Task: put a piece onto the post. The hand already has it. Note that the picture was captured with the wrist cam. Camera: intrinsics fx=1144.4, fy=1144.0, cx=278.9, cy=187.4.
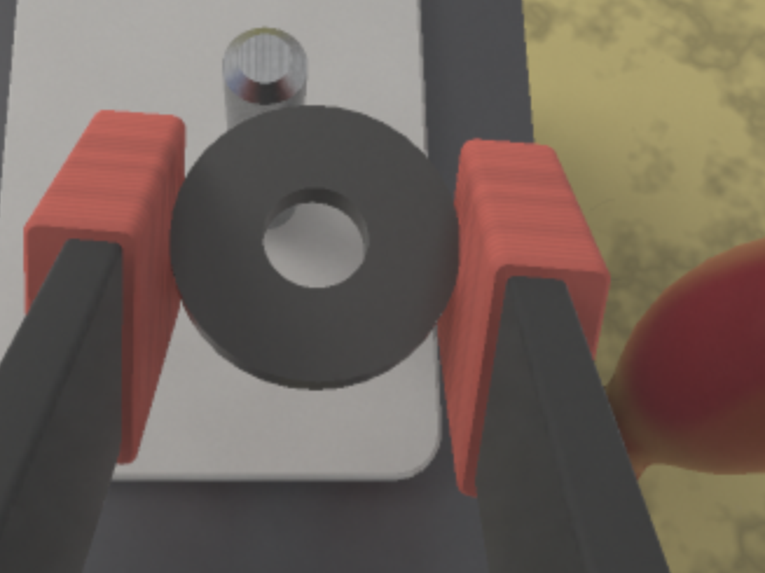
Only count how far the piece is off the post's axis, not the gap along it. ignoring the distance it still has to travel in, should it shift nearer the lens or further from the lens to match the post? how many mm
further from the lens, 26 mm

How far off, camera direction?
26 mm too close to the camera.

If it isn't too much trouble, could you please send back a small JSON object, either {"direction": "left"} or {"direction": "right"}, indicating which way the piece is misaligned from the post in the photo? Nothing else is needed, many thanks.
{"direction": "right"}

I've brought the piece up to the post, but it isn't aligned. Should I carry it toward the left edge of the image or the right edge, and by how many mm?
The left edge, 7 mm

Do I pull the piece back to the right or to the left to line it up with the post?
left
